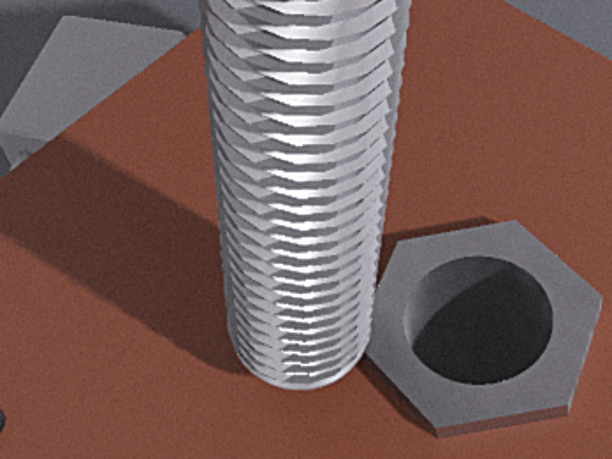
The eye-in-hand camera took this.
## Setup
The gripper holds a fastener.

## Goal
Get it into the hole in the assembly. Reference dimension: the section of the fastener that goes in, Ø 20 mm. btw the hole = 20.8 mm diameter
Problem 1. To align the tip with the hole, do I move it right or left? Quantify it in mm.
Right, 24.8 mm
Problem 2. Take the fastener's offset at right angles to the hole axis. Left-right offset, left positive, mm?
24.8 mm
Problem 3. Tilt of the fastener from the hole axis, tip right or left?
Left
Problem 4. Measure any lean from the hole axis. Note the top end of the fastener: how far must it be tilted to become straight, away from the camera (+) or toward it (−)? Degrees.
6°
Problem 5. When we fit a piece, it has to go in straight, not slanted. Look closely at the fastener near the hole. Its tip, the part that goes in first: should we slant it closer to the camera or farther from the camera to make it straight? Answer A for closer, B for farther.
A
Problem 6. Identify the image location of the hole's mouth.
(477, 318)
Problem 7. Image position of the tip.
(299, 327)
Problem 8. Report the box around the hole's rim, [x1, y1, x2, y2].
[403, 256, 552, 384]
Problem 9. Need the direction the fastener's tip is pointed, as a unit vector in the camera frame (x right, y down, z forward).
[-0.02, 0.58, 0.82]
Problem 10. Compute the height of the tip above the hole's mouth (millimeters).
2.7 mm
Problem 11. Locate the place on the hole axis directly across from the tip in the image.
(477, 307)
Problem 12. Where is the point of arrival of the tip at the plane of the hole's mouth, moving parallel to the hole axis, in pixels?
(302, 337)
